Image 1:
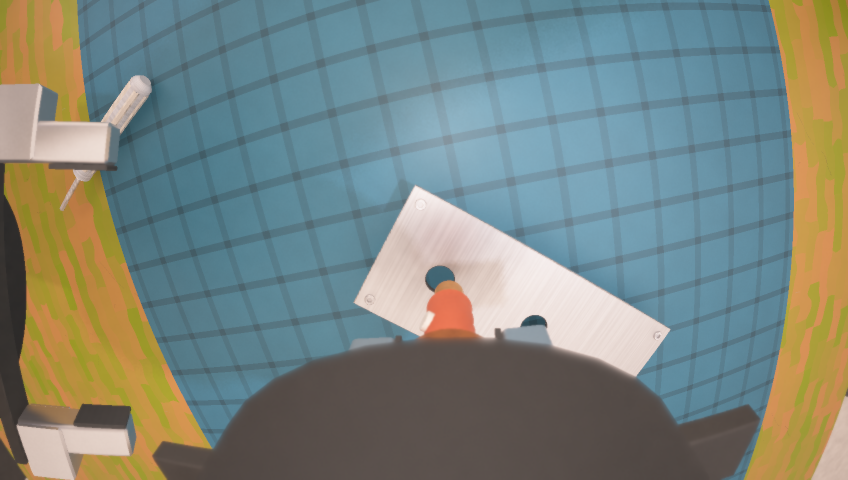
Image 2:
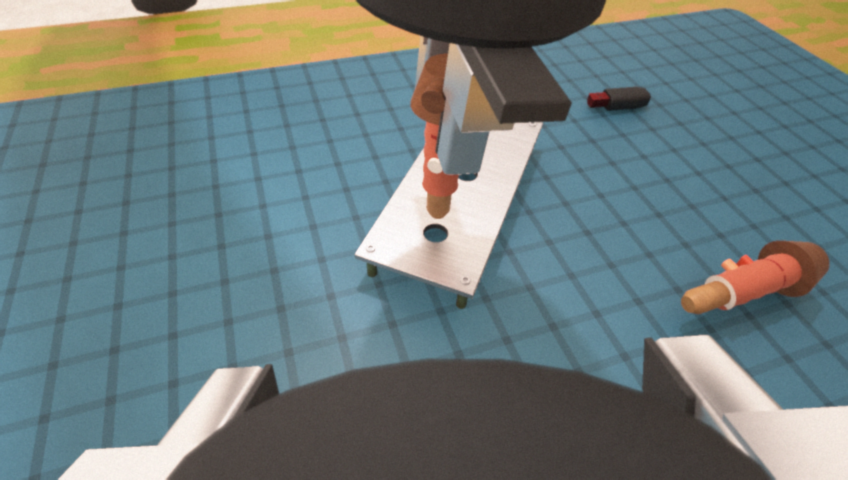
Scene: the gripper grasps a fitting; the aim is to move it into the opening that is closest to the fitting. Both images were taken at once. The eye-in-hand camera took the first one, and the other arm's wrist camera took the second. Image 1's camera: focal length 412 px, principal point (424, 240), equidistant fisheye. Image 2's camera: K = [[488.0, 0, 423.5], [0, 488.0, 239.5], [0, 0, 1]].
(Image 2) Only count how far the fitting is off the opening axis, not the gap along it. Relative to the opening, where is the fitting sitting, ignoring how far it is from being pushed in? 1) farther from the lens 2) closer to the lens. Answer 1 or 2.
1

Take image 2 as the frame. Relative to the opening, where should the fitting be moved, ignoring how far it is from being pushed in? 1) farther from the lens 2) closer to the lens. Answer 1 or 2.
2
